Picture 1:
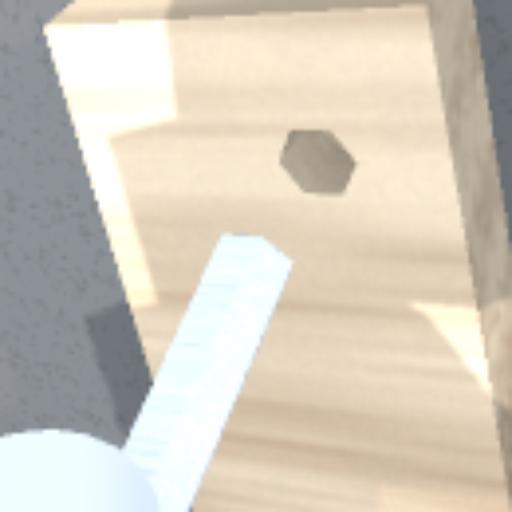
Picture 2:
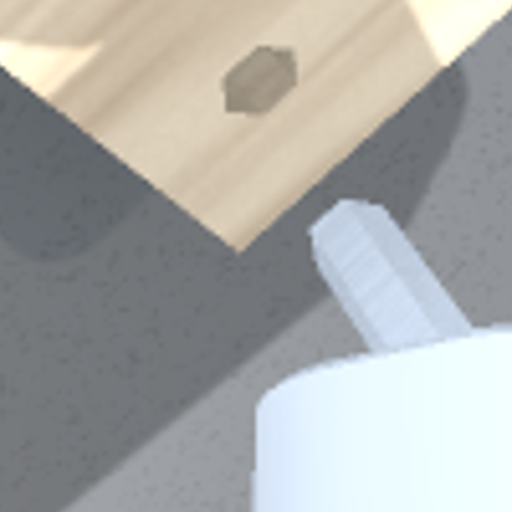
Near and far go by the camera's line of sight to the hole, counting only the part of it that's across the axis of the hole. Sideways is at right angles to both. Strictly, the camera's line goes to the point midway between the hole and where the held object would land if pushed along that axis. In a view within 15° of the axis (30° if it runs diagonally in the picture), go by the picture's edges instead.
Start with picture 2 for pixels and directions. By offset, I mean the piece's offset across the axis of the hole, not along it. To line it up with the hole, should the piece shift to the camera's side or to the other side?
the camera's side
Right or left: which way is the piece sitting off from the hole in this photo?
left
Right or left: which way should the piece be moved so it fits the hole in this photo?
right
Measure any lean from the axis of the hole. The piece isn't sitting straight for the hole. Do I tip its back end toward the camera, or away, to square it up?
Away
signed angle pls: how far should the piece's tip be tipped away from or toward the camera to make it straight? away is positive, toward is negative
-18°
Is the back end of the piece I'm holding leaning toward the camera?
Yes.
